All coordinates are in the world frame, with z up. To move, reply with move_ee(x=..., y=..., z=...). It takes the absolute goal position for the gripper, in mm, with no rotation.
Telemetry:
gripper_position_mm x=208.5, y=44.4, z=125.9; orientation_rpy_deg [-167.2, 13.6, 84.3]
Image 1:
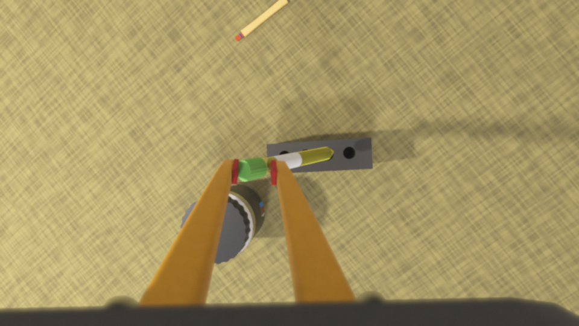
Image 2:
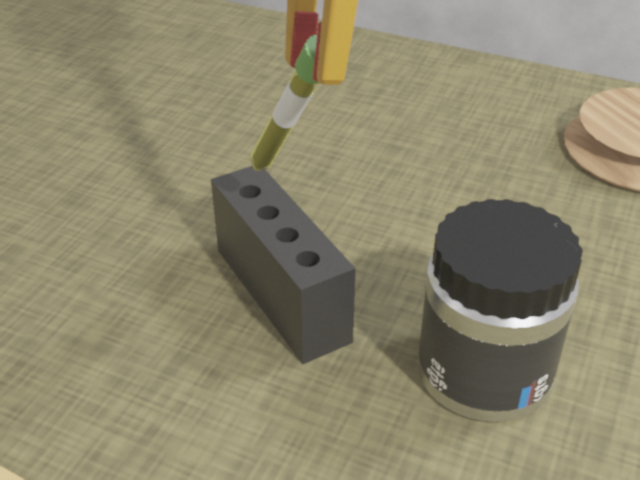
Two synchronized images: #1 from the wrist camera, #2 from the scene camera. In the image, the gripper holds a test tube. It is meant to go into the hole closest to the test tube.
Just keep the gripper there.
move_ee(x=208.5, y=44.4, z=125.9)
